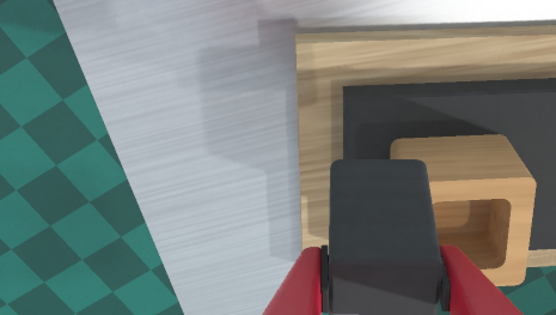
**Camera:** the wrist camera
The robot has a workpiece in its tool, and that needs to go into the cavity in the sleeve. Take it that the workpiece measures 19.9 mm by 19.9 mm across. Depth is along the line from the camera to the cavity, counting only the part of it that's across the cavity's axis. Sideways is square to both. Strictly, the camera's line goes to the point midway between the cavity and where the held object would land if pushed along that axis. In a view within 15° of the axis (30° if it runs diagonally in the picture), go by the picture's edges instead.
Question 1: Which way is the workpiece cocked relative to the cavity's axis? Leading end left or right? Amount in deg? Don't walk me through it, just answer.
right, 8°
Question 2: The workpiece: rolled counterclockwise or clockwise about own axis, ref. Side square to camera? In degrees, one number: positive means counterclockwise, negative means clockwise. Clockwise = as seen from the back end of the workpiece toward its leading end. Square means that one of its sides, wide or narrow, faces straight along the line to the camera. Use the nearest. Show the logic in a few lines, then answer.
Across its leading end, its midline runs from (333, 193) to (420, 194)
Square to the camera, that would run from (334, 196) to (420, 191)
So it's rolled about 5° clockwise
So: -5
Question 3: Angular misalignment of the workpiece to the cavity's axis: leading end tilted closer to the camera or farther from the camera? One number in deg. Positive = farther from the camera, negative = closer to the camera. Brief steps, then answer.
If it were straight, the workpiece would be seen about 32° from end-on
It's seen about 41° from end-on
Its back end leans 41 - 32 = 9° farther from the camera, so its leading end points closer to the camera
So: -9
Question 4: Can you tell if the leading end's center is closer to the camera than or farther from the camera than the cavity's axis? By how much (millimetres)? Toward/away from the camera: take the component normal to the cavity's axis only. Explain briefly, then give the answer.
Leading end at (377, 193), cavity at (467, 236)
Gap along the axis ≈ 15.8 mm
Pushed straight in, it lands at (367, 159)
Its miss has a component of 105.3 px closer to the camera
Scale that way ≈ 3.54 px/mm
Offset = 105.3 / 3.54 = 29.7 mm
So: closer, 29.7 mm
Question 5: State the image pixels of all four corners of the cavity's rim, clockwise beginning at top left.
(428, 202), (512, 198), (504, 268), (424, 272)
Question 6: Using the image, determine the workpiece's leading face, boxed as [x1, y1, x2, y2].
[333, 159, 423, 225]
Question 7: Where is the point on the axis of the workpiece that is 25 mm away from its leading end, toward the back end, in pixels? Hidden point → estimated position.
(382, 283)
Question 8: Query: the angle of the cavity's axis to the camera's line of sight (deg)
37°
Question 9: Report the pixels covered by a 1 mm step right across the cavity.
4.1
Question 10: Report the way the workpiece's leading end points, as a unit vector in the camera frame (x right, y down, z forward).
[0.01, -0.57, 0.82]
